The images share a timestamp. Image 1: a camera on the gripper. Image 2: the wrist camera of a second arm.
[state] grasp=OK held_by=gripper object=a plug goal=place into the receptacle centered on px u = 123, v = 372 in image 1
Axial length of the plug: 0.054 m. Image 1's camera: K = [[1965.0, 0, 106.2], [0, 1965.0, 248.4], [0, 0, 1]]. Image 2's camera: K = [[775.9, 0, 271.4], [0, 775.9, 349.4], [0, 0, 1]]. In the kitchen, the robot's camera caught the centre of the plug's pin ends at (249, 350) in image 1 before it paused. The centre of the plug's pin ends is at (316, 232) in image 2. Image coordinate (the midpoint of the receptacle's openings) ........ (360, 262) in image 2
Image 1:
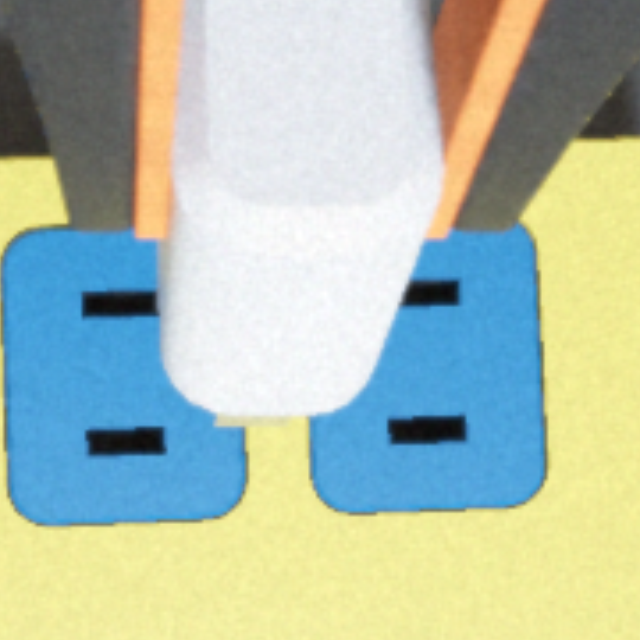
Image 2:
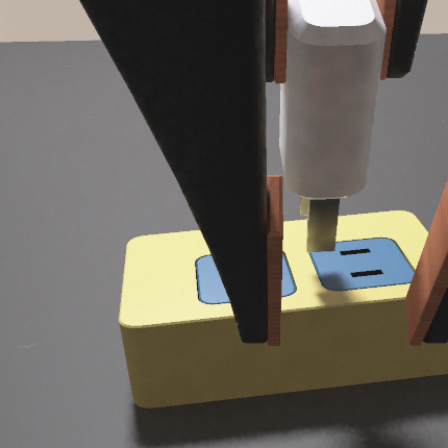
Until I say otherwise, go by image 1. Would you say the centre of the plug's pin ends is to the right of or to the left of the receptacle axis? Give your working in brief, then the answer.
Tip at (249, 350), receptacle at (123, 372)
Gap along the axis ≈ 9.5 mm
Pushed straight in, it lands at (237, 351)
Its miss has a component of 113.8 px to the right
Scale that way ≈ 10.8 px/mm
Offset = 113.8 / 10.8 = 10.5 mm
Answer: right
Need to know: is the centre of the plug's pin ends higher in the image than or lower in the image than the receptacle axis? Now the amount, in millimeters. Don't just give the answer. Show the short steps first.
Tip at (249, 350), receptacle at (123, 372)
Gap along the axis ≈ 9.5 mm
Pushed straight in, it lands at (237, 351)
Its miss has a component of 21.7 px toward the top of the picture
Scale that way ≈ 10.84 px/mm
Offset = 21.7 / 10.84 = 2.0 mm
Answer: 2.0 mm higher
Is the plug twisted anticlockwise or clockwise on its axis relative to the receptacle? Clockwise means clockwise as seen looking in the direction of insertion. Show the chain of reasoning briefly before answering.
Across its tip, its midline runs from (213, 350) to (285, 350)
Matched to the receptacle, that would run from (213, 351) to (284, 348)
So it's rolled about 3° clockwise
Answer: clockwise
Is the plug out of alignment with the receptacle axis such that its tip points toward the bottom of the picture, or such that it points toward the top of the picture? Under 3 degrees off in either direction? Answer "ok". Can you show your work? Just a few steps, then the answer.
Tip at (249, 350)
50 mm back along its center line: (301, 89)
If it were straight, that would be at (341, 345)
The difference has a component of 259.0 px toward the top of the picture
At about 15.76 px/mm, that's 259.0 / 15.76 = 16.4 mm
Its rear end leans asin(16.4 / 50) = 19° that way, so its tip points toward the bottom of the picture
Answer: down
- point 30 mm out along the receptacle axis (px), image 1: (143, 374)
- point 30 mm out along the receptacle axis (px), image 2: (360, 136)
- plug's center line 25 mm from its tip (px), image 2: (323, 138)
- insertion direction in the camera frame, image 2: [0.06, 0.86, 0.51]
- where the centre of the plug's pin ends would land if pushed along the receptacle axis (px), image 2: (317, 269)
